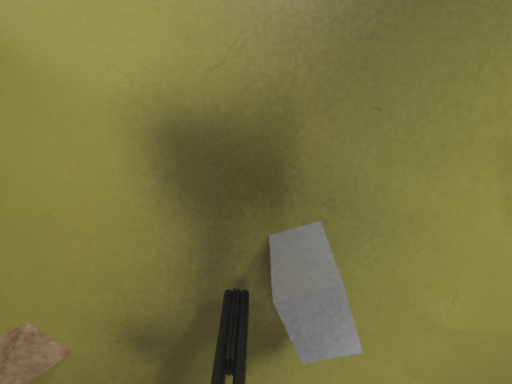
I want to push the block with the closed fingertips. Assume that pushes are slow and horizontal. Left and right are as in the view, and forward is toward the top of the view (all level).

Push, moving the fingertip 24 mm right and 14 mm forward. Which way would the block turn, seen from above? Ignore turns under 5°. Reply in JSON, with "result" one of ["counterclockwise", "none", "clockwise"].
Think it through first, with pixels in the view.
The push goes from (237, 296) to (289, 275).
In the view, it goes mostly right.
The center of mass is at (311, 288). Projected to the push's height, it's at (309, 279).
The push's line passes above the center of mass.
Pushing right, above the center of mass, turns it clockwise.
Answer: {"result": "clockwise"}

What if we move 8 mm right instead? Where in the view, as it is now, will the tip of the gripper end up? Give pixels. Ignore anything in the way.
(253, 296)
